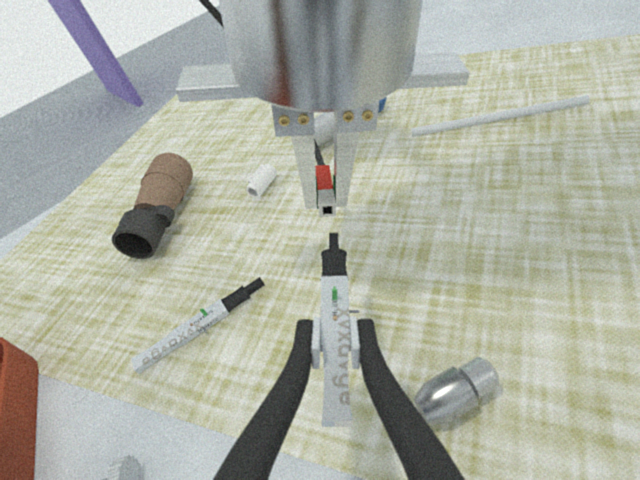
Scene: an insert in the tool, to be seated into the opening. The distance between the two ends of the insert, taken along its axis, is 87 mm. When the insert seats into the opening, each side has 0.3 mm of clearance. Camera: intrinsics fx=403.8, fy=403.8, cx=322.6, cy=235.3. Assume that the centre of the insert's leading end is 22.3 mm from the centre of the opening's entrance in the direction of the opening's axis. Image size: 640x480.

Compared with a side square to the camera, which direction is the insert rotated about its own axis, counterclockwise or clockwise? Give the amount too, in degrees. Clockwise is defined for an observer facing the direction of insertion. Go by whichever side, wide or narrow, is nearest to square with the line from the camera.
Hard to tell from this view: probably between 25° clockwise and 9° counterclockwise. A closer look or another angle would help.
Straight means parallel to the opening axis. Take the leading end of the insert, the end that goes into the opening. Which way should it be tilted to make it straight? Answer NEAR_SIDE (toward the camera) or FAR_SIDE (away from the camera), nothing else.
FAR_SIDE
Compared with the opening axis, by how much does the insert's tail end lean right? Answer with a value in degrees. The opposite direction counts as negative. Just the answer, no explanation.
-5
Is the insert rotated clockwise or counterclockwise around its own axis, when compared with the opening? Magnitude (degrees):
Can't tell exactly from this view: probably between 19° clockwise and 15° counterclockwise. I'd look again from closer, or from another side.
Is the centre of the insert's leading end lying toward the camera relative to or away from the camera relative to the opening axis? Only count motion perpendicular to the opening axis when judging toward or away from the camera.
Toward
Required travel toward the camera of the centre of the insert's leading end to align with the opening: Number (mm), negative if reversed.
-1.2
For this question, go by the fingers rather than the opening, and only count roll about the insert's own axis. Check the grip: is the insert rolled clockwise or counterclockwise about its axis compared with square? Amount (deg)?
Can't tell exactly from this view: somewhere between 24° clockwise and 10° counterclockwise. I'd look again from closer, or from another side.
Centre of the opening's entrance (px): (327, 210)
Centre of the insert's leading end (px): (333, 235)
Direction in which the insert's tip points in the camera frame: [0.01, -0.68, 0.73]
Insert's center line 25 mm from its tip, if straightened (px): (339, 273)
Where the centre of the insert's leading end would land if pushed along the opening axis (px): (329, 208)
